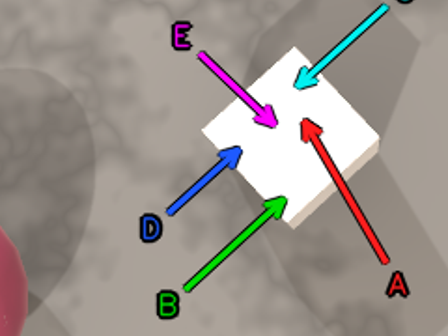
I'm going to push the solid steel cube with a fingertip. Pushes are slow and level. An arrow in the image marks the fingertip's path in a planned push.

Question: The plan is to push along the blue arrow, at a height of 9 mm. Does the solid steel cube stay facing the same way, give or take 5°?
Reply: No.
